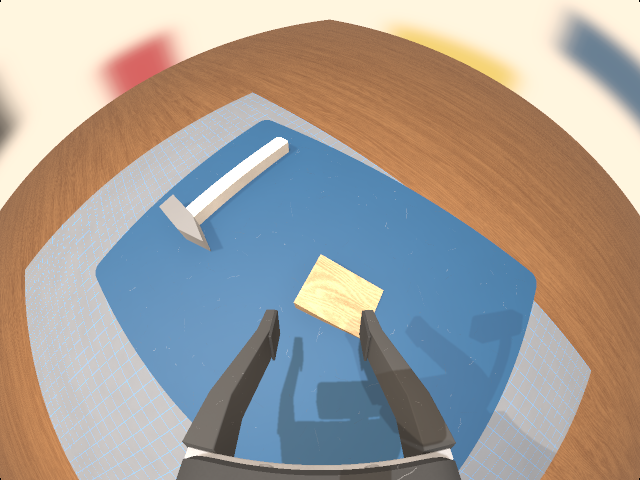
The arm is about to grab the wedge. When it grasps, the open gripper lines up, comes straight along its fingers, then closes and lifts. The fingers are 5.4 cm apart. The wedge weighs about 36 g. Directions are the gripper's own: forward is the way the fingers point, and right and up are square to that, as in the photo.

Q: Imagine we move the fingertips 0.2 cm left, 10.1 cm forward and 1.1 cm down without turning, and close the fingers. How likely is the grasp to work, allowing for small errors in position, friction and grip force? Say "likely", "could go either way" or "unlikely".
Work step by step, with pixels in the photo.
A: Open fingertips: [292, 268] and [344, 268]
Their height above the table: 2.0 cm
Way in: a finger hits the wedge at [344, 278].
Answer: unlikely

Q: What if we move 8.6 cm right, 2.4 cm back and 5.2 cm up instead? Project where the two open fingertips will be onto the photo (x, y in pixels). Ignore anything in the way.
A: [436, 270] and [511, 266]

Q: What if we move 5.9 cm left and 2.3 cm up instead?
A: [191, 288] and [267, 292]

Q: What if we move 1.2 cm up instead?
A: [277, 307] and [362, 307]

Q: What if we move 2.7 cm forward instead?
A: [284, 299] and [355, 299]
